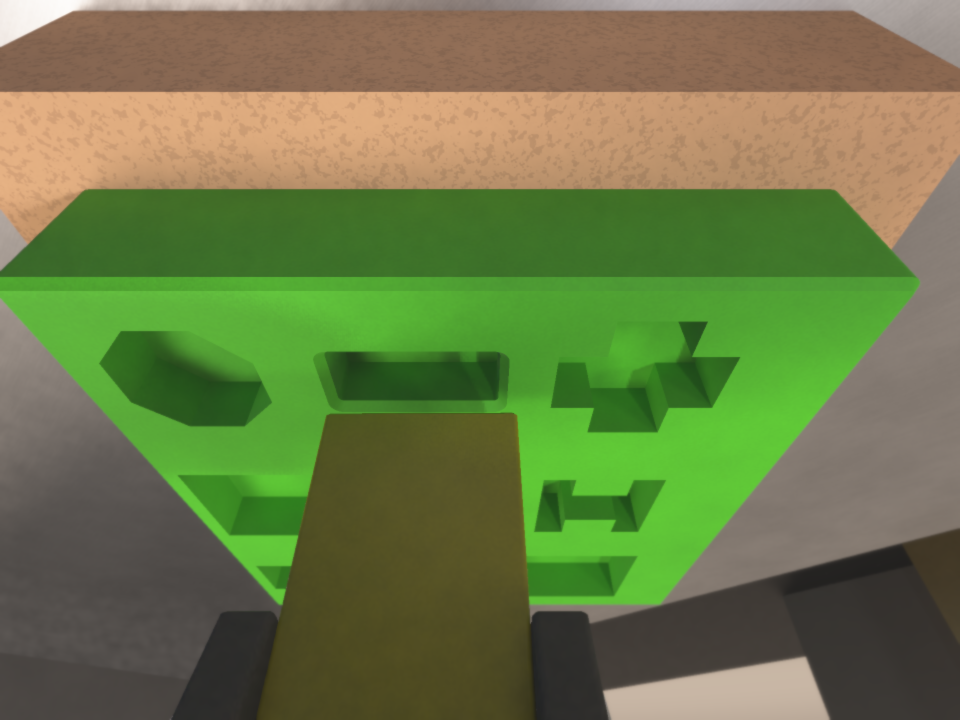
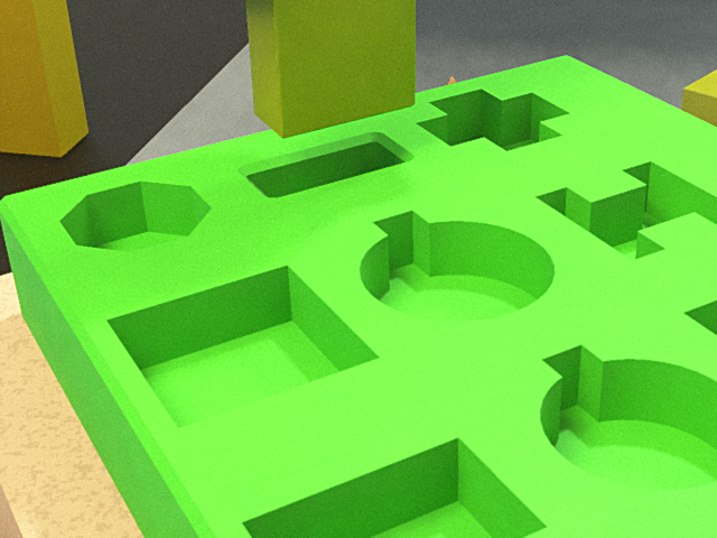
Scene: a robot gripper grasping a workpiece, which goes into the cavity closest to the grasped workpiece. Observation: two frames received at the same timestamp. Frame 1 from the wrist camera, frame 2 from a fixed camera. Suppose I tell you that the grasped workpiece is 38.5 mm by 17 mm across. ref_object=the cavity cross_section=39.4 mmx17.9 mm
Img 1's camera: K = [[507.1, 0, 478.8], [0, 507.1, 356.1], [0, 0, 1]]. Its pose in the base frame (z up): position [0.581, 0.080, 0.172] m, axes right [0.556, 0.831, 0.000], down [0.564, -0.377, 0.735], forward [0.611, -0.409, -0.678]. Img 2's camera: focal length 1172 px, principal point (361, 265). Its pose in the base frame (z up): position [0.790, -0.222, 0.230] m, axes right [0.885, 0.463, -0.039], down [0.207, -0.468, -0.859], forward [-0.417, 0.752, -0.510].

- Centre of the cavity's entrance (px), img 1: (414, 383)
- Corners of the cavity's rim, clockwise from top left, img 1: (321, 357), (500, 357), (498, 407), (337, 407)
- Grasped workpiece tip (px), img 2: (335, 111)
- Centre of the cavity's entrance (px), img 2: (326, 163)
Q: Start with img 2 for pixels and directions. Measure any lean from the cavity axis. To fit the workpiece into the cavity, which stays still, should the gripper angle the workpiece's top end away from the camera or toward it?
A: Angle the top end 2 degrees away from the camera.
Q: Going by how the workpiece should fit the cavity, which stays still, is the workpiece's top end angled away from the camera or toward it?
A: The top end is angled 2 degrees toward the camera.
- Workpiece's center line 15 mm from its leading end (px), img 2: (333, 56)
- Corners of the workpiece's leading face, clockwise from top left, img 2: (257, 115), (383, 85), (412, 106), (283, 138)
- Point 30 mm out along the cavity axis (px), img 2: (320, 54)
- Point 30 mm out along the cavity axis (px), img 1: (401, 504)
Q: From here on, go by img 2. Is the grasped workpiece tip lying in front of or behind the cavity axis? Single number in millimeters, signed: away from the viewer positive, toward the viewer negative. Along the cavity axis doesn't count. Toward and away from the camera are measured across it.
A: 1.6
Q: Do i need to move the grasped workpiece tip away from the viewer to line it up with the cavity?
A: No
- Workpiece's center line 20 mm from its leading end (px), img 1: (418, 524)
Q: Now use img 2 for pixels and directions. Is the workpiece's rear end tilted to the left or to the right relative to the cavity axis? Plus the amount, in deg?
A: 1° right
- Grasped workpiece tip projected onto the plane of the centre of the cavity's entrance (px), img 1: (429, 383)
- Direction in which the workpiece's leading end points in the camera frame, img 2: [0.02, 0.85, 0.53]
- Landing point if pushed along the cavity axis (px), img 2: (337, 159)
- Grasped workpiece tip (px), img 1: (425, 433)
